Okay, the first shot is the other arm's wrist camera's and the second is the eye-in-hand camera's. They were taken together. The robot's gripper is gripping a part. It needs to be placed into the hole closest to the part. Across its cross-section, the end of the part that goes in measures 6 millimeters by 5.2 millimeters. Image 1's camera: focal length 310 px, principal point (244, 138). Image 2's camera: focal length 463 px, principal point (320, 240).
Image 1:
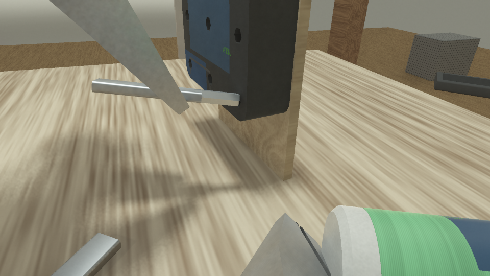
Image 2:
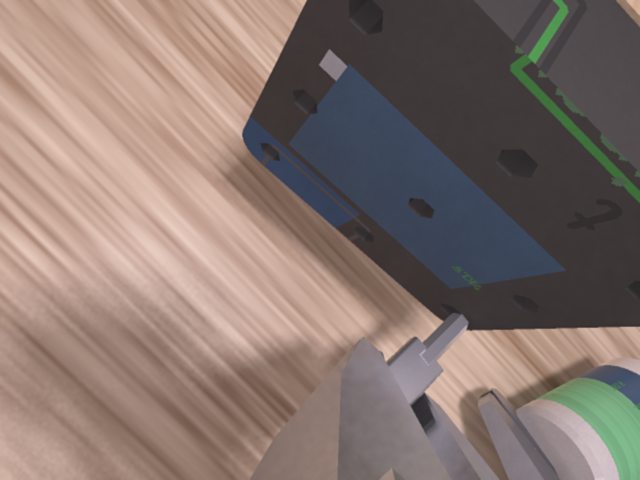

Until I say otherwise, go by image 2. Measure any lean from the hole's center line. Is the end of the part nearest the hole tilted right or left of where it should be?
right
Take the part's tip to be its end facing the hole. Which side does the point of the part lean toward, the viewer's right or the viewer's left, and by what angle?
The viewer's right, 12°
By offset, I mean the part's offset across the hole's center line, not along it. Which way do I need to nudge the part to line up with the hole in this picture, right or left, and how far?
Left, 3.7 mm
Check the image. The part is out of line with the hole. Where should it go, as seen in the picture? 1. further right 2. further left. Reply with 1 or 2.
2
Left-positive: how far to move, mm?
3.7 mm
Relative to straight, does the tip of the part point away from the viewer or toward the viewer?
away
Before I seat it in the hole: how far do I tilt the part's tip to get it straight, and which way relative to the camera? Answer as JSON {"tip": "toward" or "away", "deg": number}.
{"tip": "toward", "deg": 17}
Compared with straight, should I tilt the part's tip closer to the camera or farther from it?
Closer to the camera.
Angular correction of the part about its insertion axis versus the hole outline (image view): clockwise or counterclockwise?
clockwise
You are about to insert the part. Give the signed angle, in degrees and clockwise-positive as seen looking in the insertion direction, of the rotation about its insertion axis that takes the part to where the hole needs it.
+10°
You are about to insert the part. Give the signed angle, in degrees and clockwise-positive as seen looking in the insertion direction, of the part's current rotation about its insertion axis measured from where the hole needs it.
-10°
